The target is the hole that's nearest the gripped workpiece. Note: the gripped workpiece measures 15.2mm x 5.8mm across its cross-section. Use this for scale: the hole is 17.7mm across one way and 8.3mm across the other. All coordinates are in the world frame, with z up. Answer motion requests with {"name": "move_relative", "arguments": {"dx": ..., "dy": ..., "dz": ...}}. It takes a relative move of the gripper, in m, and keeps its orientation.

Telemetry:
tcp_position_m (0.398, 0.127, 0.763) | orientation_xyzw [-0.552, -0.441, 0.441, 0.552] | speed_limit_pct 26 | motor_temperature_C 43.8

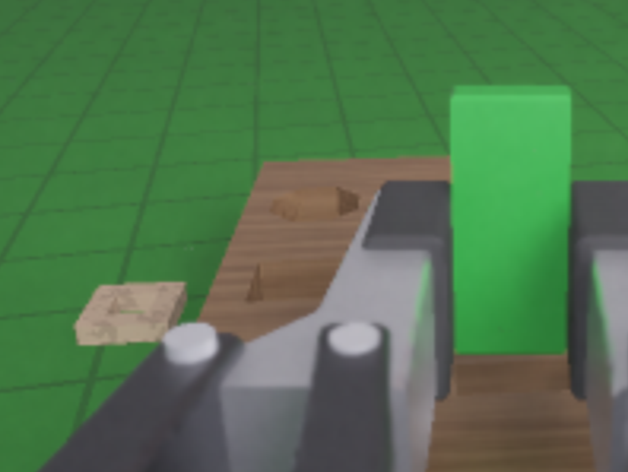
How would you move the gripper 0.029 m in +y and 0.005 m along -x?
{"name": "move_relative", "arguments": {"dx": -0.005, "dy": 0.029, "dz": 0.000}}
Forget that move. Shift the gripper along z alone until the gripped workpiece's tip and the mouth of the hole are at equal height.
{"name": "move_relative", "arguments": {"dx": 0.000, "dy": 0.000, "dz": -0.008}}
